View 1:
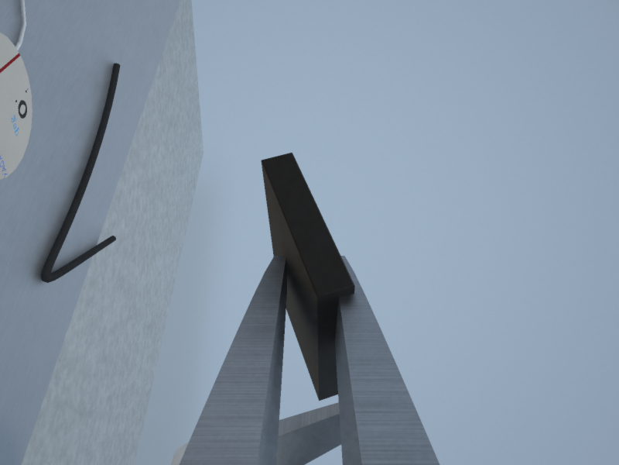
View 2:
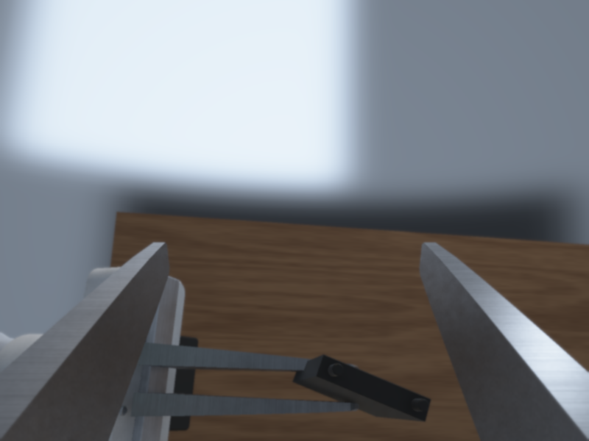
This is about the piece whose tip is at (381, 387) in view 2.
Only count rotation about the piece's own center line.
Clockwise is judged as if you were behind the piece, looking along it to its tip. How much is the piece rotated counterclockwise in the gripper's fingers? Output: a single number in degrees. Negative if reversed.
18.8
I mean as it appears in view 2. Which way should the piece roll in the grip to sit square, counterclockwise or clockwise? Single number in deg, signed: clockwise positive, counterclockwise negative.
-18.8
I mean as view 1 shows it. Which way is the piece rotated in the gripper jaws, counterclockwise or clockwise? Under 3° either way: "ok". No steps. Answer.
counterclockwise
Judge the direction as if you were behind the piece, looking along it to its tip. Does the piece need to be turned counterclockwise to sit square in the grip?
no
